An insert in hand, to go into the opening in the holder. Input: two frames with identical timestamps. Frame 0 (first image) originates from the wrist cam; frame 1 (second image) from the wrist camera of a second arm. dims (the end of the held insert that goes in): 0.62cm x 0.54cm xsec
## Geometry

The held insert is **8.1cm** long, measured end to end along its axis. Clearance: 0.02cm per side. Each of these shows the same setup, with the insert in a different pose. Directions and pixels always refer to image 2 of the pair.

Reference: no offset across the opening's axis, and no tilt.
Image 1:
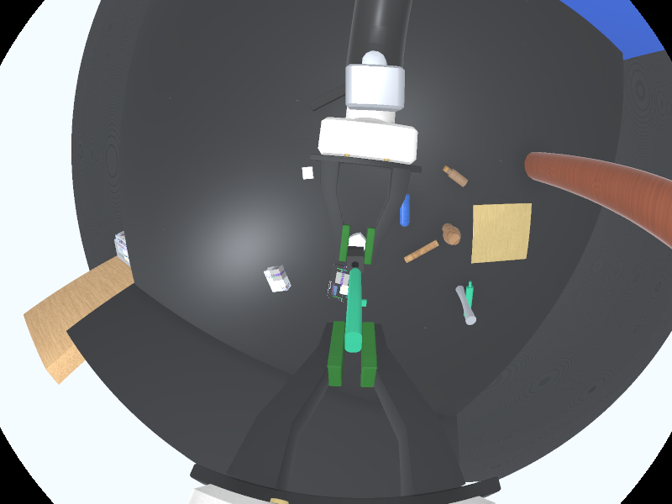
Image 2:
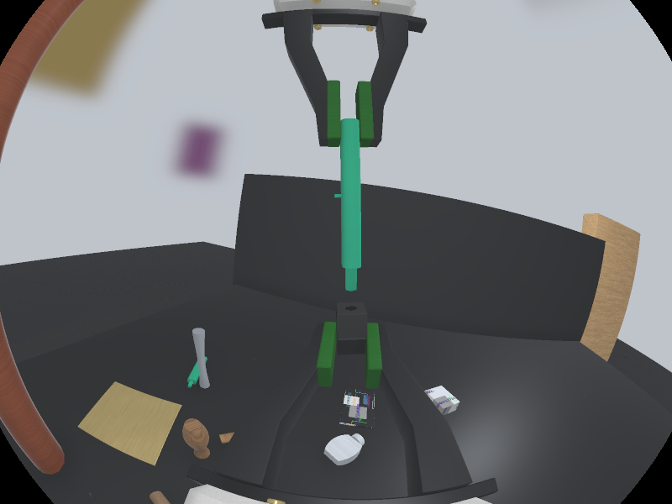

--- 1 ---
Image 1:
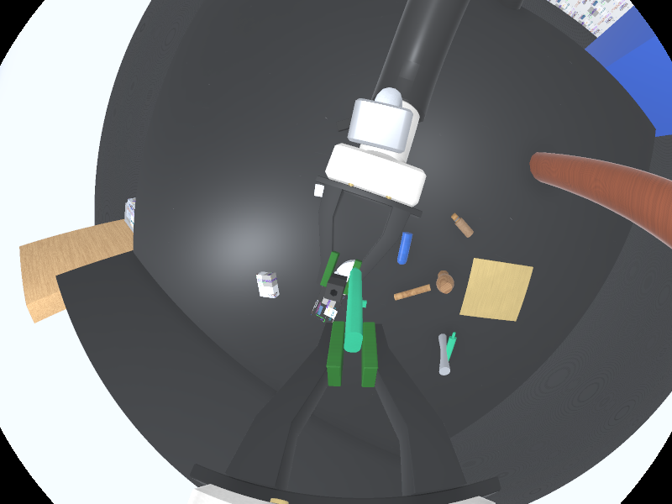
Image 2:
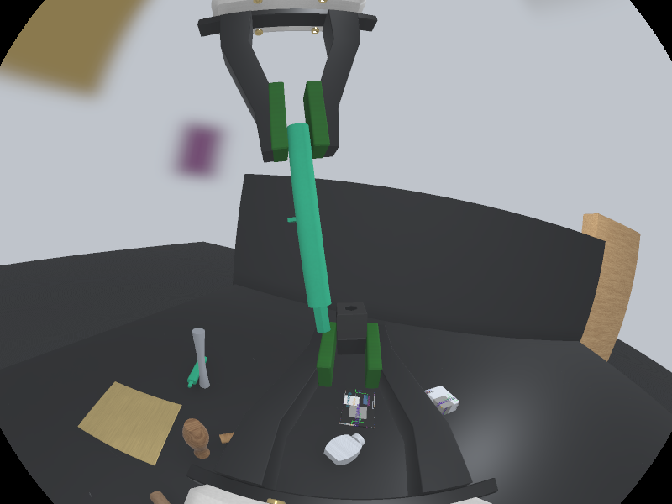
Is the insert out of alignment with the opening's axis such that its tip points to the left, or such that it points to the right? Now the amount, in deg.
Right, 7°
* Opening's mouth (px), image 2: (350, 307)
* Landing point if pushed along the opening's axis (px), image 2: (323, 331)

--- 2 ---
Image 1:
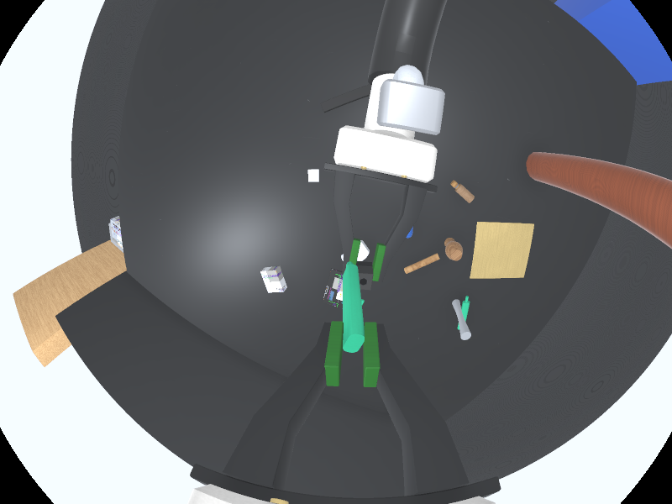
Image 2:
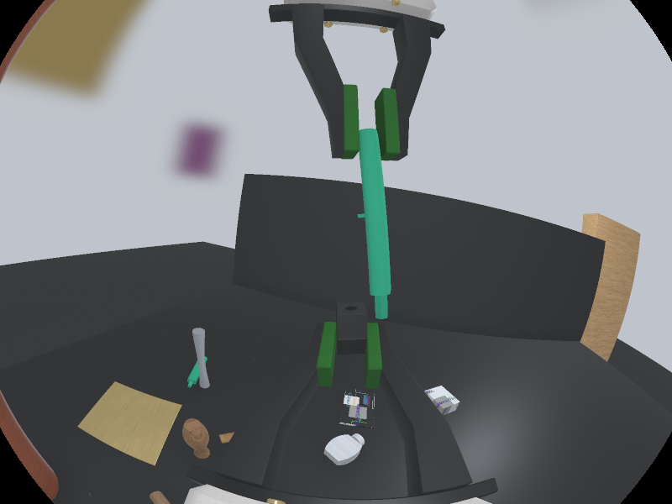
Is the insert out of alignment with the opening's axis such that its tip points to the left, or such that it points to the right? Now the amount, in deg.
Right, 4°
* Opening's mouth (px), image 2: (350, 307)
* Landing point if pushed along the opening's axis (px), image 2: (381, 319)
